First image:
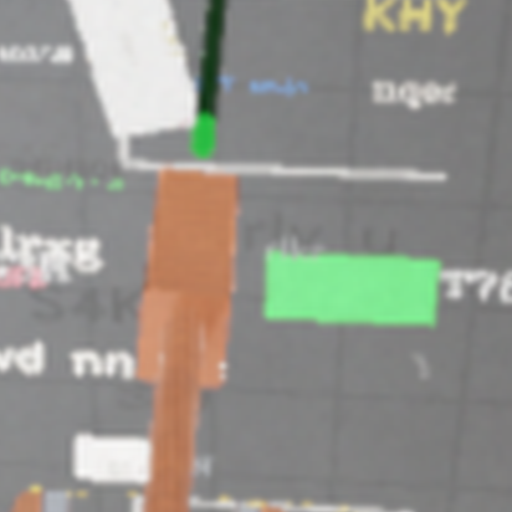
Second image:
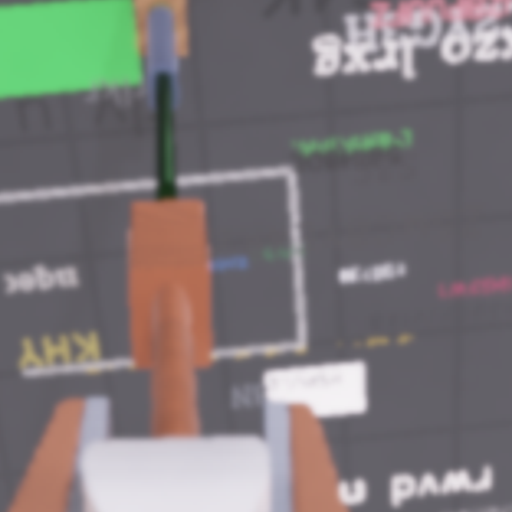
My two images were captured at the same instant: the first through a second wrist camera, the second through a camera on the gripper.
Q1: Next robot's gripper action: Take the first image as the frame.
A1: It's lined up and straight, so guide it straight on.
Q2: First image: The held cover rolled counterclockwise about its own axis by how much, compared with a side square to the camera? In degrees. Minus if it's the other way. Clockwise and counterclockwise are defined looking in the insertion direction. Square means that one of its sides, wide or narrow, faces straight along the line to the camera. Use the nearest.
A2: 0.1
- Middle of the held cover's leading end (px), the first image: (195, 212)
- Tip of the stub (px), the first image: (203, 136)
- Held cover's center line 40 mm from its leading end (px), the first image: (169, 470)
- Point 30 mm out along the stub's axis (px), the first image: (187, 294)
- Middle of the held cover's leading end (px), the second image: (168, 247)
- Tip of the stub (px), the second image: (167, 203)
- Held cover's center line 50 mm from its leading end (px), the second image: (175, 444)
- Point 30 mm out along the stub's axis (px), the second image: (170, 292)
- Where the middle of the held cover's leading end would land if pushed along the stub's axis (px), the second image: (167, 204)
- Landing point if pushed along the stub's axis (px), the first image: (203, 135)
